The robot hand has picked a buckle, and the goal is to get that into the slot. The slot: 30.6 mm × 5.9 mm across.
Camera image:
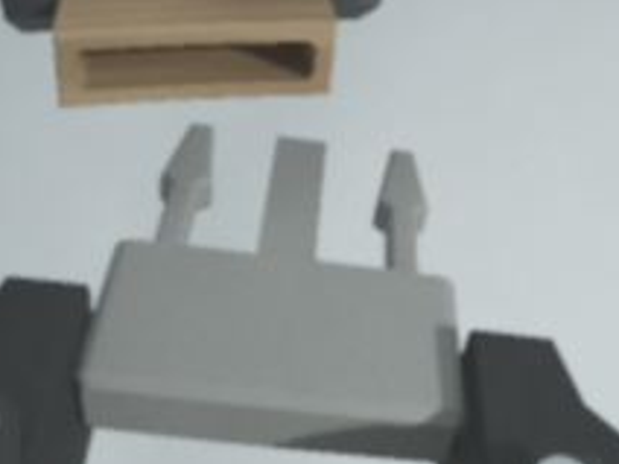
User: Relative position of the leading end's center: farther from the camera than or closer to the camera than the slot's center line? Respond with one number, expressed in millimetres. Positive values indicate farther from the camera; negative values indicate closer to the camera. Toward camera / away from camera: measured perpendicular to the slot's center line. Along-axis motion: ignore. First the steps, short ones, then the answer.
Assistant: Leading end at (300, 151), slot at (195, 64)
Gap along the axis ≈ 15.6 mm
Pushed straight in, it lands at (284, 85)
Its miss has a component of 36.3 px farther from the camera
Scale that way ≈ 6.76 px/mm
Offset = 36.3 / 6.76 = 5.4 mm
Answer: 5.4
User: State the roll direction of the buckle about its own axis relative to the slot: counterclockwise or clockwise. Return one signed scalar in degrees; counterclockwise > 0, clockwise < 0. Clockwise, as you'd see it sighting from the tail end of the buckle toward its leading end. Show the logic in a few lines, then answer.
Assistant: Across its leading end, its midline runs from (188, 138) to (411, 167)
Matched to the slot, that would run from (188, 143) to (412, 161)
So it's rolled about 3° clockwise
Answer: -3
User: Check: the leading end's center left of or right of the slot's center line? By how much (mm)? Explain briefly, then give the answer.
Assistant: Leading end at (300, 151), slot at (195, 64)
Gap along the axis ≈ 15.6 mm
Pushed straight in, it lands at (284, 85)
Its miss has a component of 85.1 px right
Scale that way ≈ 7.87 px/mm
Offset = 85.1 / 7.87 = 10.8 mm
Answer: 10.8 mm right
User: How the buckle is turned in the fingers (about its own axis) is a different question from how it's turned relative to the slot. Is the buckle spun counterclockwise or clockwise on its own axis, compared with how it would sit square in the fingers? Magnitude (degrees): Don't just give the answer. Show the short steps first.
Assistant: Across its leading end, its midline runs from (188, 138) to (411, 167)
Square in the fingers, that would run from (188, 138) to (411, 167)
So it's rolled about 0°
Answer: 0°
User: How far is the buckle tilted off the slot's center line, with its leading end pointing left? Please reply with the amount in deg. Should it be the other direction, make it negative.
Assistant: -12
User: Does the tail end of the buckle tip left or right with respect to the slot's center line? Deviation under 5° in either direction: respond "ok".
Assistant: left
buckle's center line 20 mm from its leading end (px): (284, 265)
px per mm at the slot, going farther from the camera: 6.9
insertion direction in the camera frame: [-0.28, -0.72, 0.63]
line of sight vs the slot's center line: 28°
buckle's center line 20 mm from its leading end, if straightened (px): (328, 264)
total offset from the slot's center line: 12.1 mm
